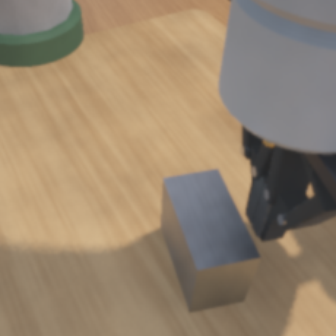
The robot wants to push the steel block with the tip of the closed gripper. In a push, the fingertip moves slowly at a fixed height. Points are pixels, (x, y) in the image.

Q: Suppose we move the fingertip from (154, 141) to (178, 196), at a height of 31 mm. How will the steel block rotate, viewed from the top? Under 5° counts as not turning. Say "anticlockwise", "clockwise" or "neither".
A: anticlockwise
